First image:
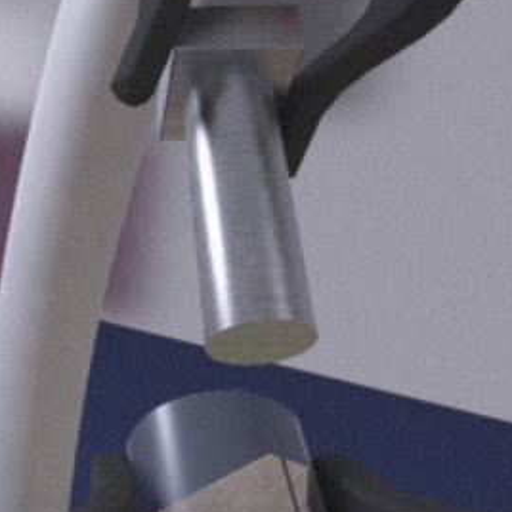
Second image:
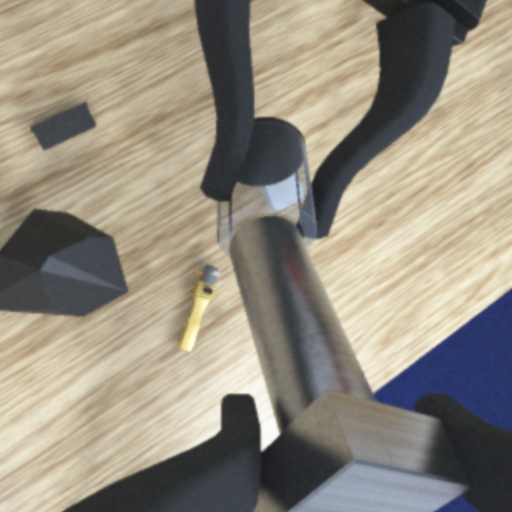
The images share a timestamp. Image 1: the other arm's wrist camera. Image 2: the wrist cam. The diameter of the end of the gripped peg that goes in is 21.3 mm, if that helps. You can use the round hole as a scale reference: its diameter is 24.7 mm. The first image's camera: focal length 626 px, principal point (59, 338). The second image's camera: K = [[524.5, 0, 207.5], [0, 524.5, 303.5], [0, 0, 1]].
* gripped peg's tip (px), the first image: (260, 343)
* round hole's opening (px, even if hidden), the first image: (211, 442)
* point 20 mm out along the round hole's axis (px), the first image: (197, 365)
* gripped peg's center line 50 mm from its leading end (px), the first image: (233, 149)
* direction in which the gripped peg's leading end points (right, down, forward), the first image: [-0.01, 0.90, -0.44]
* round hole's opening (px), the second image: (266, 237)
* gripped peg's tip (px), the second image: (264, 246)
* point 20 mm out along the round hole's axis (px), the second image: (270, 288)
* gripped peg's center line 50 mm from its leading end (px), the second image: (314, 381)
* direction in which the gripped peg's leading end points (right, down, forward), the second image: [-0.14, -0.68, 0.72]
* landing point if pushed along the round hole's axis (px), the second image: (262, 206)
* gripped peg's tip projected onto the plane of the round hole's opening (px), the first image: (278, 405)
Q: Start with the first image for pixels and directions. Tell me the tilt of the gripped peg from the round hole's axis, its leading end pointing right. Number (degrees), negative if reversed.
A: -6
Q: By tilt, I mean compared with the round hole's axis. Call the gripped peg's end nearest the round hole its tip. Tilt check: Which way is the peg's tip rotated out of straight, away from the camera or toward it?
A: The tip is rotated 17° away from the camera.
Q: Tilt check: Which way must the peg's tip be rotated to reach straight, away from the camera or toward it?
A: The tip must be rotated 17° toward the camera.
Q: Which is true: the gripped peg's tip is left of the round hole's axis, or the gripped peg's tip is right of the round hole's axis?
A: right
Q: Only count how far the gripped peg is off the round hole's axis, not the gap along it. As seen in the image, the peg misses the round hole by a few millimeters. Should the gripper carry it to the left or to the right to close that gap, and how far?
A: To the left, 13.2 mm
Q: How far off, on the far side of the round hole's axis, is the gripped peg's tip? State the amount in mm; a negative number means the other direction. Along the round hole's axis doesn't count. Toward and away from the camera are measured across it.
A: -7.9
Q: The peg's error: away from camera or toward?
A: Toward the camera.
